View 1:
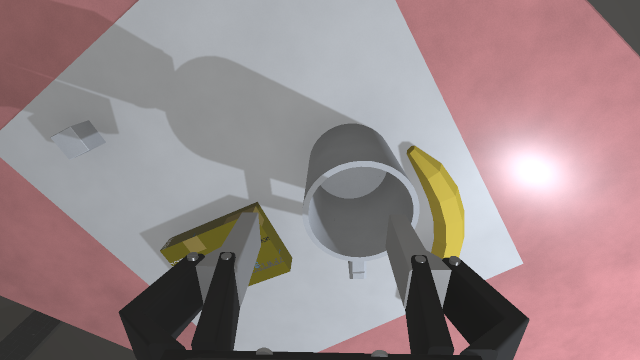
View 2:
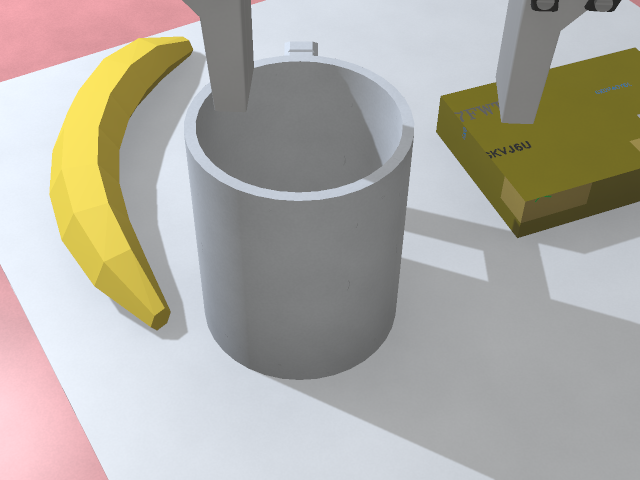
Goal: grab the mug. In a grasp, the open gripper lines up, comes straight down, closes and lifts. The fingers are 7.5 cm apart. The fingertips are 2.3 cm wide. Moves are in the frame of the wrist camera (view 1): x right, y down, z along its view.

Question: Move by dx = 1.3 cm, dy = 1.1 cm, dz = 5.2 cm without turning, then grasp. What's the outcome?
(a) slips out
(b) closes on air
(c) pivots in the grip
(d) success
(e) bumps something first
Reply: d

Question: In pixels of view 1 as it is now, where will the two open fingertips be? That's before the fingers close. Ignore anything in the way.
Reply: (290, 232) and (389, 234)

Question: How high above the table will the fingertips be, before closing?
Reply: 4.8 cm

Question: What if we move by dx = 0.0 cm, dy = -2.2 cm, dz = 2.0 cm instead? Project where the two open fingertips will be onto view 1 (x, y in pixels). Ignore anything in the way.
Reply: (265, 191) and (380, 193)

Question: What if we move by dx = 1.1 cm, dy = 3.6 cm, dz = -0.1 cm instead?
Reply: (278, 290) and (406, 293)
